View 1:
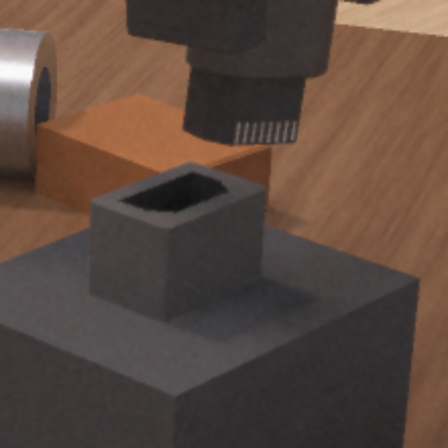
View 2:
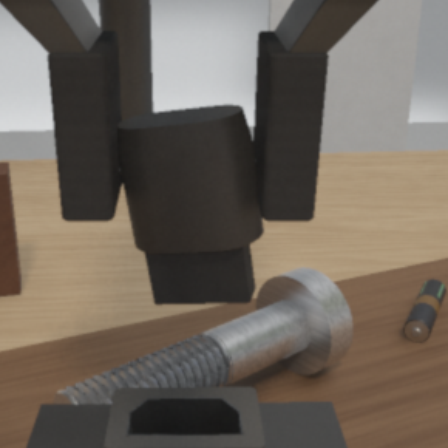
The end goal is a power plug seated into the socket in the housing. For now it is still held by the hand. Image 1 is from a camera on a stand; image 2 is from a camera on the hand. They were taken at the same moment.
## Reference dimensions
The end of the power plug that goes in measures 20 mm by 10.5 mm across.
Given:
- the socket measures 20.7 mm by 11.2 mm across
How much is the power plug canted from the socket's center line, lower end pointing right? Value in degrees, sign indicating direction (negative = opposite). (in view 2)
8.3
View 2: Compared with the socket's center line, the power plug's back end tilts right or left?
left
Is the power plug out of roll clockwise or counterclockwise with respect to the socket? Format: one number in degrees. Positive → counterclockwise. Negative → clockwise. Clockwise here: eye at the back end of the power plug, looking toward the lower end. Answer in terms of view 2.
-15.2
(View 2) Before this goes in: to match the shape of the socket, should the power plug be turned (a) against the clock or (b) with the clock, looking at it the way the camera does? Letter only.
a
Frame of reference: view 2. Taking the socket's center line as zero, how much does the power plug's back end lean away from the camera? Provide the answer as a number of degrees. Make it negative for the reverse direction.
0.0
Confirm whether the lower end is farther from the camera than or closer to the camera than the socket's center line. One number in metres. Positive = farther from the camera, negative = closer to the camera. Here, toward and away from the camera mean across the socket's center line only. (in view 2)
0.019
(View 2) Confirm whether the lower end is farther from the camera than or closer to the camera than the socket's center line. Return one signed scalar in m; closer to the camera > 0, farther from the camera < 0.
-0.019
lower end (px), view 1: (245, 136)
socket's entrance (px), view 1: (179, 194)
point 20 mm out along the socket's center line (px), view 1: (183, 89)
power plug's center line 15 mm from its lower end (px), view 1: (258, 51)
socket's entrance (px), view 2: (184, 415)
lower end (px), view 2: (207, 292)
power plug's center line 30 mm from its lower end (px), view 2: (184, 152)
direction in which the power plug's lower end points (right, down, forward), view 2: [0.15, 0.92, 0.36]
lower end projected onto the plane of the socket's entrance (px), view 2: (207, 364)
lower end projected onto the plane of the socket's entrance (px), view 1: (240, 228)
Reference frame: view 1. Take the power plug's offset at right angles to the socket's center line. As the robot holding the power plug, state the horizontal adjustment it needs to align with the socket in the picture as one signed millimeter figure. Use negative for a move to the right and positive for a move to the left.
+11 mm
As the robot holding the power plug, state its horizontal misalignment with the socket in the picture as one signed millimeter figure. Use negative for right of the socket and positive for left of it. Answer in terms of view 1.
-11 mm
